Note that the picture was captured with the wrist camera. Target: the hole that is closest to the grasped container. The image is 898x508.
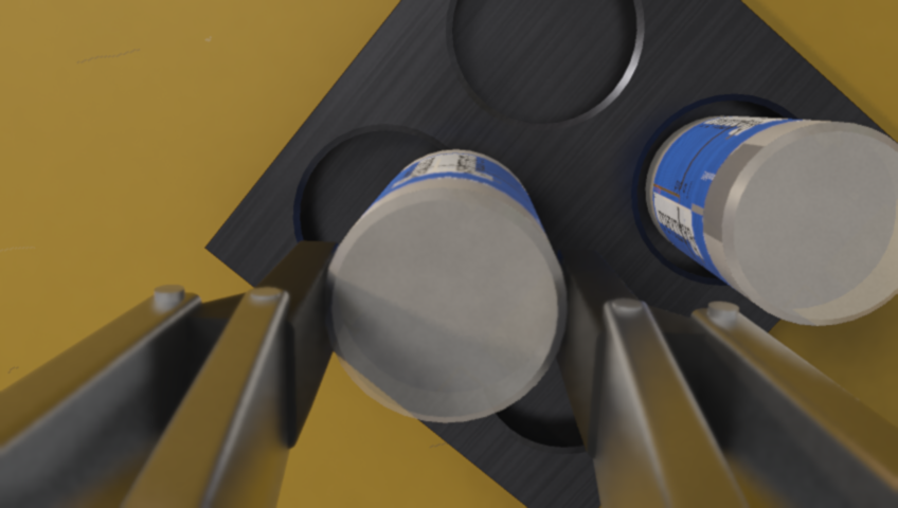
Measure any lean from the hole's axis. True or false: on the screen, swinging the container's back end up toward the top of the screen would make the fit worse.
False

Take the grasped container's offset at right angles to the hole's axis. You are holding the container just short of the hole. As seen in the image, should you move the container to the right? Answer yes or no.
No
